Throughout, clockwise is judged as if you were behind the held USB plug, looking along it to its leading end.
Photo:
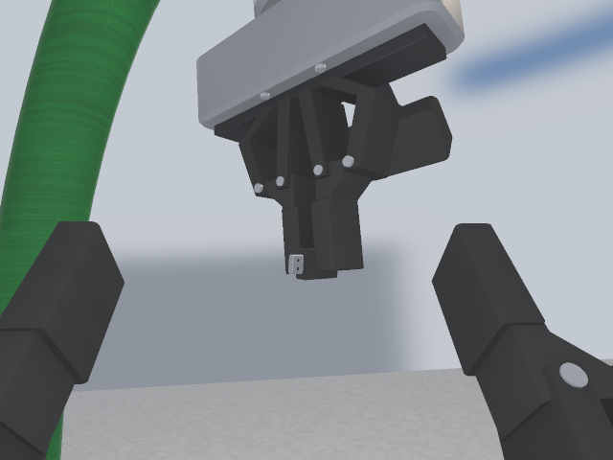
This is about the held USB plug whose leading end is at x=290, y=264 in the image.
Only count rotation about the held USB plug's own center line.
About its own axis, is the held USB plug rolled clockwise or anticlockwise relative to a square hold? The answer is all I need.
Anticlockwise
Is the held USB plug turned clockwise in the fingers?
No
